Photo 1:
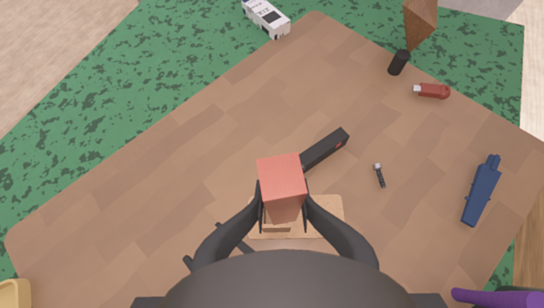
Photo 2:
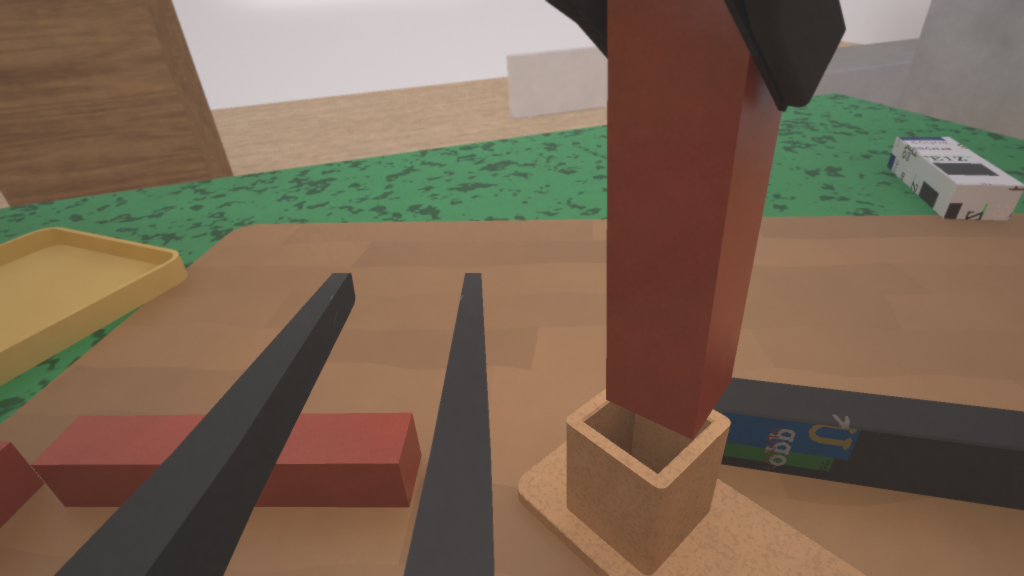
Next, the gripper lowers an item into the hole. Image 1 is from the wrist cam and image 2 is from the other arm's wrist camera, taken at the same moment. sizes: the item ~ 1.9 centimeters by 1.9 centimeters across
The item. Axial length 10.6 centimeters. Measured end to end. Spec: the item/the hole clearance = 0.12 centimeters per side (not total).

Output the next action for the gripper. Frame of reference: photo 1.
Tilt the item's tail end 3° toward the top of the picture, pivoting on its tip. Turn it 9° clockwise, as seen from its tail end. Move the item 6.6 mm to the left and 3.6 mm toward the top of the picture. Then guide it straight in.
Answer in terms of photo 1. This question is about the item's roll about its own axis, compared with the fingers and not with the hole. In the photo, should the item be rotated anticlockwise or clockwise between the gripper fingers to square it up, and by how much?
It should be rotated 9° clockwise between the fingers.
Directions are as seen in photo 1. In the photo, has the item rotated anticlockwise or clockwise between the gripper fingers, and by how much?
It has rotated 9° anticlockwise between the fingers.
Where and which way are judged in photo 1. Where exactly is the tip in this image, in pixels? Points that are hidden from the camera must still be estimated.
(282, 211)
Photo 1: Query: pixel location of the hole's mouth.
(275, 211)
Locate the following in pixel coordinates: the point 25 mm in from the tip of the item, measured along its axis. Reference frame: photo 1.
(282, 206)
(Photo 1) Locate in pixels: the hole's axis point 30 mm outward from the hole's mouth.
(274, 203)
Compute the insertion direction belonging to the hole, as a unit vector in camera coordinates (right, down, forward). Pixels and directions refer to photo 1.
[0.04, 0.41, 0.91]
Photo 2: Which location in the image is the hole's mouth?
(647, 420)
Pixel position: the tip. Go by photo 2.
(668, 390)
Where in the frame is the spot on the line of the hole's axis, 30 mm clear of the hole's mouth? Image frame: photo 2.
(659, 318)
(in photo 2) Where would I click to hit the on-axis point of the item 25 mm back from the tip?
(678, 293)
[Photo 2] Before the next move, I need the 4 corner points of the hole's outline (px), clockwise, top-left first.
(583, 420), (638, 378), (712, 421), (658, 472)
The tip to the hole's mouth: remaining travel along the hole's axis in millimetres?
16.4 mm
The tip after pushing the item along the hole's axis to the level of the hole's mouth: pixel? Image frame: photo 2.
(661, 444)
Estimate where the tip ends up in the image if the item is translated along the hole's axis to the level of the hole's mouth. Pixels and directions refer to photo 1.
(282, 215)
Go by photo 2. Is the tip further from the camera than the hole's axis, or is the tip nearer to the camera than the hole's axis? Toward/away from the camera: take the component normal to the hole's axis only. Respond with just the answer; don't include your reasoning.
nearer
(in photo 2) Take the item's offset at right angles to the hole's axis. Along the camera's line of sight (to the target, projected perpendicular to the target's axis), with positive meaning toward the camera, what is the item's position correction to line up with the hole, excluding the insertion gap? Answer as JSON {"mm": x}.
{"mm": -6.5}
